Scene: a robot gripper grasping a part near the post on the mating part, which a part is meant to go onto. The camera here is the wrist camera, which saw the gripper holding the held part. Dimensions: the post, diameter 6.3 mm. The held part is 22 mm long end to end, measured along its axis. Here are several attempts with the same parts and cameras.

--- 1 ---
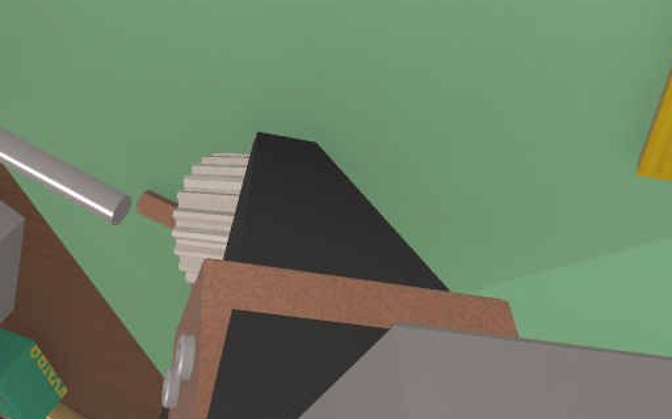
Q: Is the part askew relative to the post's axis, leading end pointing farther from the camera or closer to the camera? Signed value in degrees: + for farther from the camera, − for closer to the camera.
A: 22

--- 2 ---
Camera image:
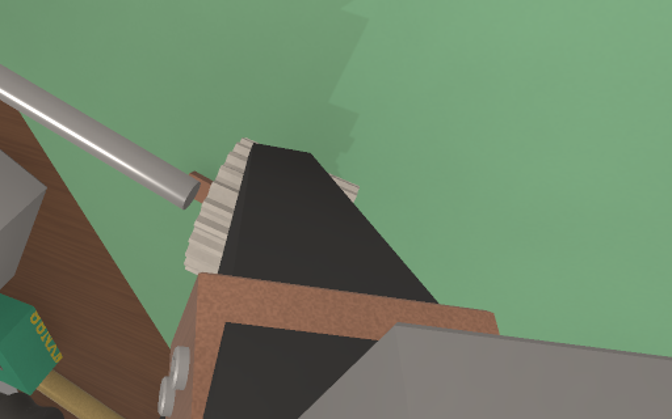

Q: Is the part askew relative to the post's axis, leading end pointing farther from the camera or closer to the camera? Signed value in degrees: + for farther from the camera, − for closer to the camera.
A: 0

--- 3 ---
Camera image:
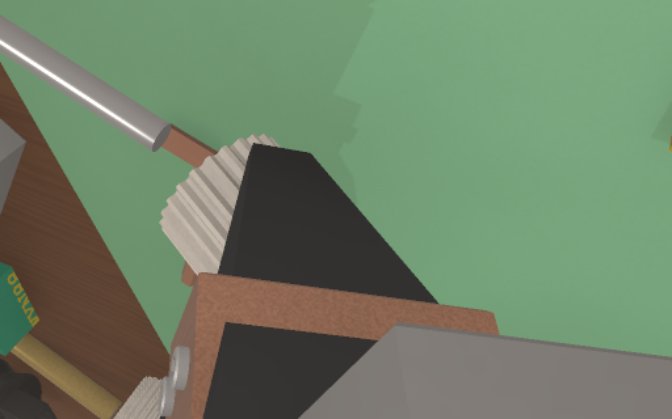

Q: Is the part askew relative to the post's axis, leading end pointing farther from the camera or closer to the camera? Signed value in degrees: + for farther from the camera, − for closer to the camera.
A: 14

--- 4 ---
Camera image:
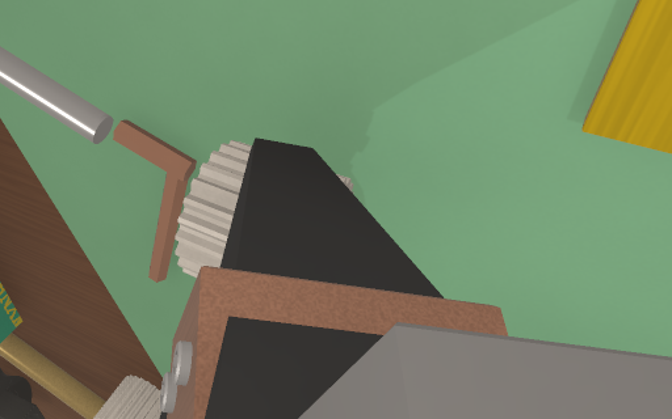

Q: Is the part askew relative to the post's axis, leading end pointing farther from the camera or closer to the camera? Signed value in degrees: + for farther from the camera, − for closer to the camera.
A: 14

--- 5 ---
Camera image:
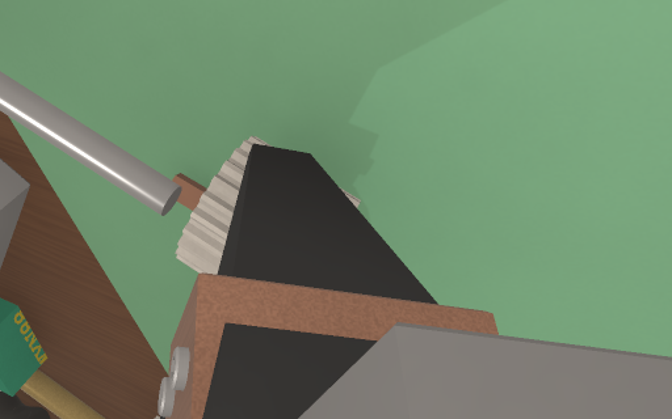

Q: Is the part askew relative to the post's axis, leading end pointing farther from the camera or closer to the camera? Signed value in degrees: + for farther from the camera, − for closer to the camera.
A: 0

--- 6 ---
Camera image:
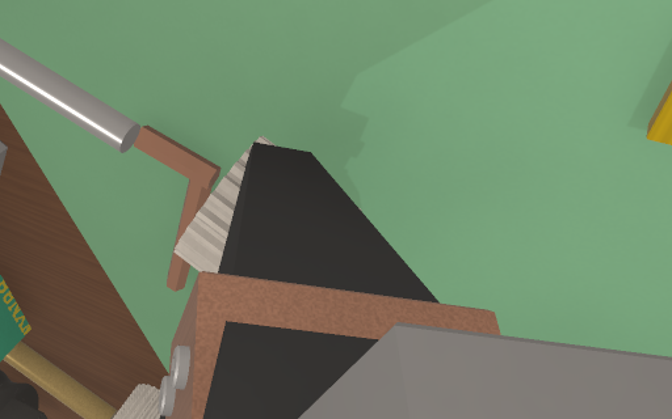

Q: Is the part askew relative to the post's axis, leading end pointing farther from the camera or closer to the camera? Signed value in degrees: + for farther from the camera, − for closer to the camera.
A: -5

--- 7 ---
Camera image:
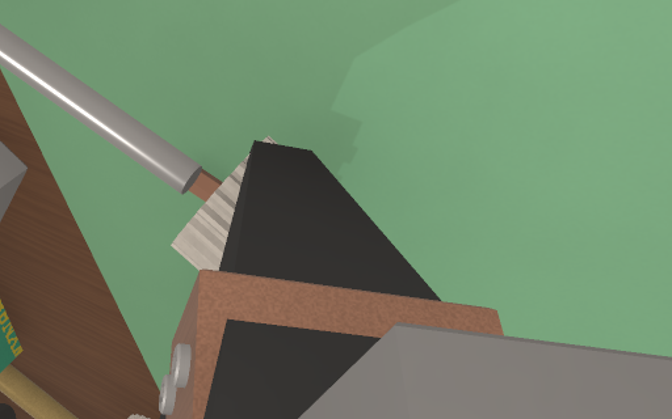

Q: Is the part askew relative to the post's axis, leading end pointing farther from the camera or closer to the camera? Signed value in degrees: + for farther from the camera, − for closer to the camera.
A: -6

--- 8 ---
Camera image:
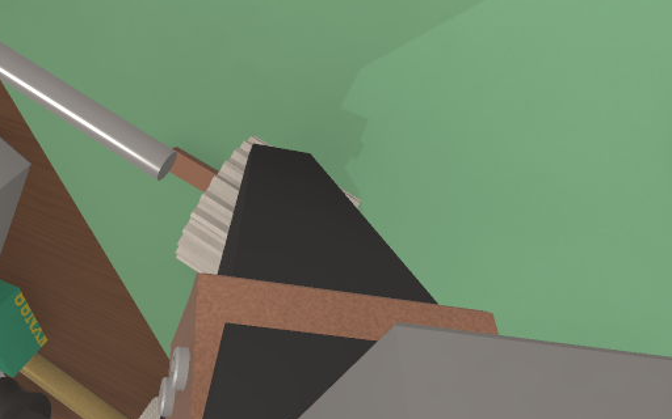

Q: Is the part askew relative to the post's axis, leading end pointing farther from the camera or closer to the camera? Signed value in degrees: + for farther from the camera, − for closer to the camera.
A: 0
